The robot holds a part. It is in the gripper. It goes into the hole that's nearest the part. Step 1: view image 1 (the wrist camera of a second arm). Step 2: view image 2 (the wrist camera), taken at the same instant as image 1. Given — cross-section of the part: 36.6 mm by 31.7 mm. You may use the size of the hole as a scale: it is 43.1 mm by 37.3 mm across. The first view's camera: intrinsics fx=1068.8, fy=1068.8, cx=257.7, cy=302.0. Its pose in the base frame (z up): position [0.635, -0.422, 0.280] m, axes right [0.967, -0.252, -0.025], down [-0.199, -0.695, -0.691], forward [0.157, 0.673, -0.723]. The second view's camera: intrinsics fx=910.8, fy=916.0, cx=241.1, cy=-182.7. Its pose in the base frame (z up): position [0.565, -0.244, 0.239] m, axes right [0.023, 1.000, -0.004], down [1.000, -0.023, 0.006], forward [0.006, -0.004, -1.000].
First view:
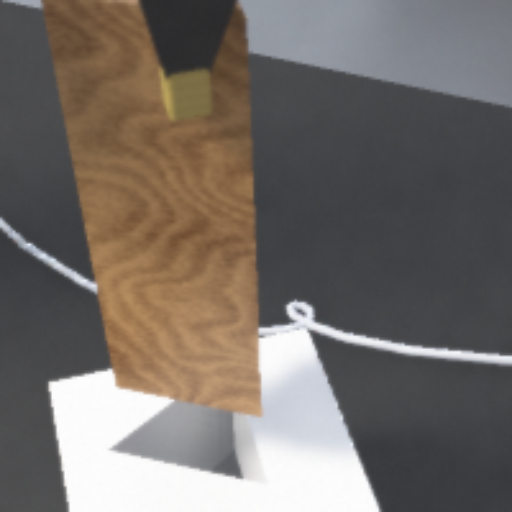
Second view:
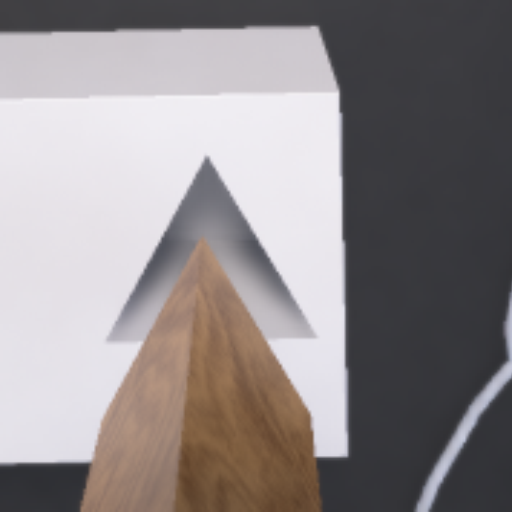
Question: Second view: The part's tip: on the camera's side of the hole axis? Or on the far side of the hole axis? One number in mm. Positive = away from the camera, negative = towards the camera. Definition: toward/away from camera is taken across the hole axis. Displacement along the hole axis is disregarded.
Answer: +2
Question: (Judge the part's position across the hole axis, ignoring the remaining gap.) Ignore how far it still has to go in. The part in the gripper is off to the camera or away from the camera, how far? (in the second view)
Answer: Away from the camera, 2 mm.
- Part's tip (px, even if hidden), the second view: x=205, y=352
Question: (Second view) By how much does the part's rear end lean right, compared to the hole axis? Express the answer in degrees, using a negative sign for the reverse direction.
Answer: 0
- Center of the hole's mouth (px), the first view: x=201, y=429
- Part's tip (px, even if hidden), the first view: x=201, y=372
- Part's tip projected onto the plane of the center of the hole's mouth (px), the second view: x=210, y=286
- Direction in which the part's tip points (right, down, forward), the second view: [0.00, -0.01, 1.00]
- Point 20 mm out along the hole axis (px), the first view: x=196, y=380
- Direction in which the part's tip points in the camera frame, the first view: [0.03, 0.69, 0.72]
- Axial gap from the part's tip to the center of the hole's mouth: 22 mm
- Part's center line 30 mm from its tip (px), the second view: x=196, y=475
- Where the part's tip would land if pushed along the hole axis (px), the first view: x=207, y=427
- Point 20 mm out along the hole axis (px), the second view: x=205, y=335
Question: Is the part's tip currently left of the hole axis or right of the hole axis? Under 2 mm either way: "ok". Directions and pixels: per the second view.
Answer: ok
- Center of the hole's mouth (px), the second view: x=209, y=278
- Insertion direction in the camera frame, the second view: [0.00, -0.01, 1.00]
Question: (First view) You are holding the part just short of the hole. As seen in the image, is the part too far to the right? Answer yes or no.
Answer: Yes
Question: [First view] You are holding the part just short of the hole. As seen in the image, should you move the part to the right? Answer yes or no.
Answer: No
